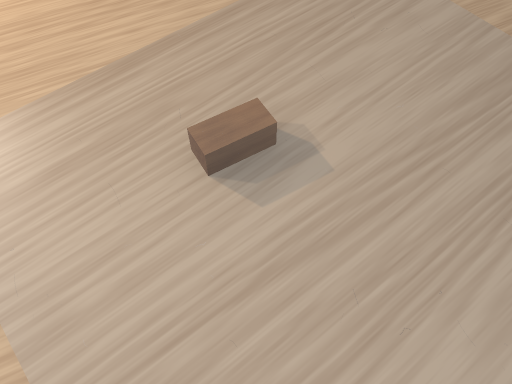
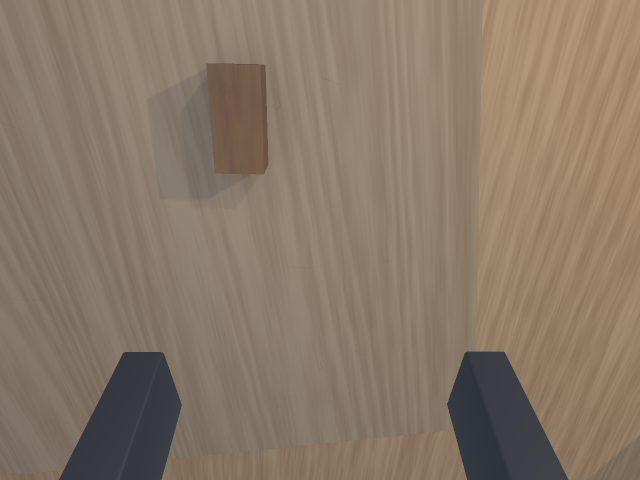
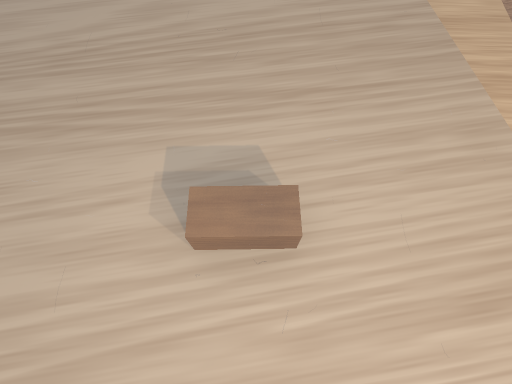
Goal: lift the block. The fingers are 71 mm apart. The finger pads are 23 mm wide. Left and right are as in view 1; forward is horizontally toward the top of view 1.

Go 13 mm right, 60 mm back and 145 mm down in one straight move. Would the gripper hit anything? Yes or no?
No
